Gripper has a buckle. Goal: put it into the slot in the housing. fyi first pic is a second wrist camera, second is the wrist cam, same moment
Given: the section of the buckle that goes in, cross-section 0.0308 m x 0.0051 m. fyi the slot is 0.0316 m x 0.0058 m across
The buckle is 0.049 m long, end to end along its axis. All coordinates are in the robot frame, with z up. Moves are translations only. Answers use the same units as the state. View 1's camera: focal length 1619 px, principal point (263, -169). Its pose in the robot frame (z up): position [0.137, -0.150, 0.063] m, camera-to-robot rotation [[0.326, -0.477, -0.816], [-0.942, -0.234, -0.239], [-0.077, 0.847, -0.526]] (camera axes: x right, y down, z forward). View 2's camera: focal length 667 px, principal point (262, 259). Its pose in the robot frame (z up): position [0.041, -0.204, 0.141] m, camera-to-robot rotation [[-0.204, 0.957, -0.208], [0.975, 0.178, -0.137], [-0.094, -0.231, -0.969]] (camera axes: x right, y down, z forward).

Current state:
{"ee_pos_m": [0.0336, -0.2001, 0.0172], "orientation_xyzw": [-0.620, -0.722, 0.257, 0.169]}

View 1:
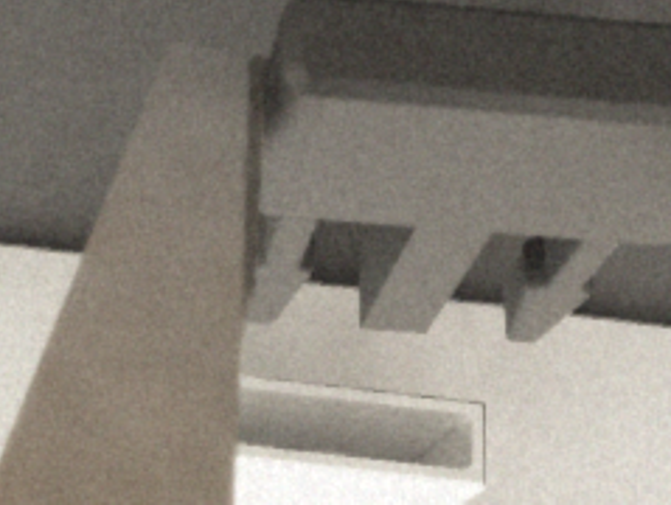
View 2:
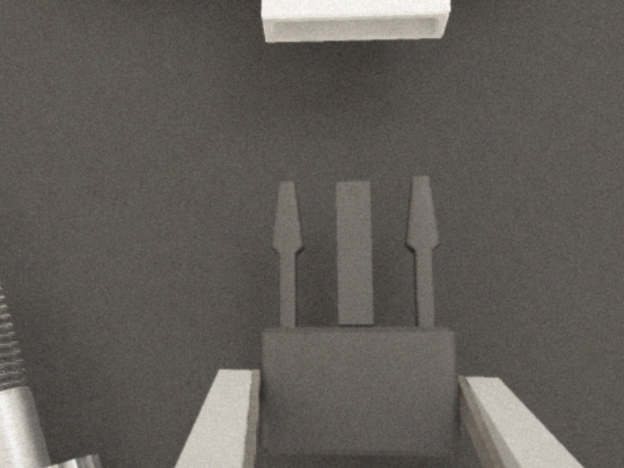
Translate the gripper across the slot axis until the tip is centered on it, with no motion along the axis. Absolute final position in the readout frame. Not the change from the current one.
[0.0336, -0.2001, 0.0222]

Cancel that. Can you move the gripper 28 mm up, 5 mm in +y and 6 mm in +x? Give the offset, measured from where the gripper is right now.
[0.0060, 0.0050, 0.0280]
